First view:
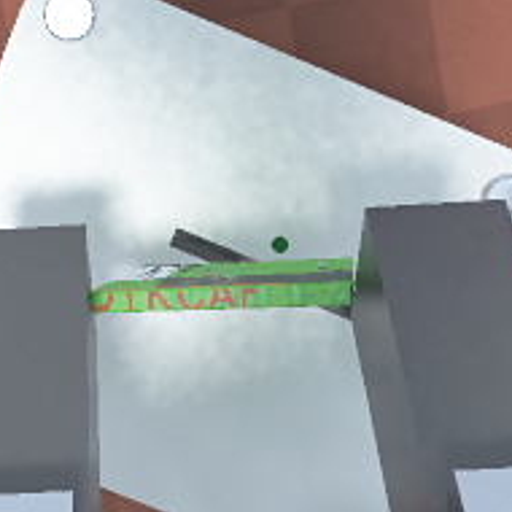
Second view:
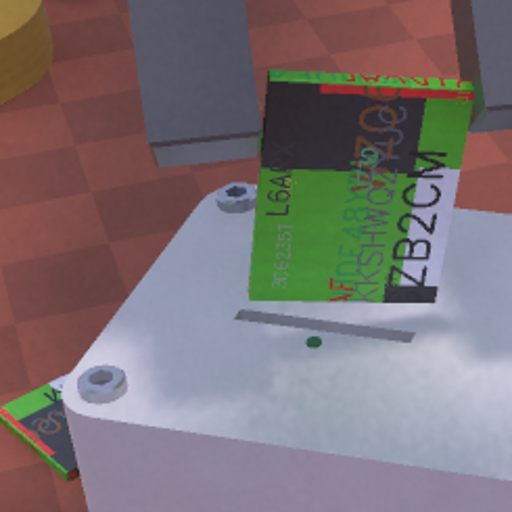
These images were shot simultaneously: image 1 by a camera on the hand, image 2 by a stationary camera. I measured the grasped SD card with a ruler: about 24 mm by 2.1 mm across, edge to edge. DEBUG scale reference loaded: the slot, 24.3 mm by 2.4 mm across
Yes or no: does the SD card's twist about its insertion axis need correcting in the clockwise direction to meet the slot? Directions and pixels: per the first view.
Yes
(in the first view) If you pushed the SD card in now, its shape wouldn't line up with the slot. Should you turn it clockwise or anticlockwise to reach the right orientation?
Turn it clockwise.
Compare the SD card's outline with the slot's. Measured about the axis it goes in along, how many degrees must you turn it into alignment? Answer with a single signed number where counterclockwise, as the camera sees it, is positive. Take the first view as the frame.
-26.0 degrees
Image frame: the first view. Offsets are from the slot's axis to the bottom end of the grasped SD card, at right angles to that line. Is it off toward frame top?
Yes
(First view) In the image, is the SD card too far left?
Yes
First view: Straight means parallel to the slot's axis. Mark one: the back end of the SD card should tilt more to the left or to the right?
right
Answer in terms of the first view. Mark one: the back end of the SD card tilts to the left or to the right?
left
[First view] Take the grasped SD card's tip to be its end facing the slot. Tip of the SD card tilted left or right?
Right
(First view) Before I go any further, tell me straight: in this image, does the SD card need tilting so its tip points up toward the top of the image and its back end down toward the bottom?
Yes
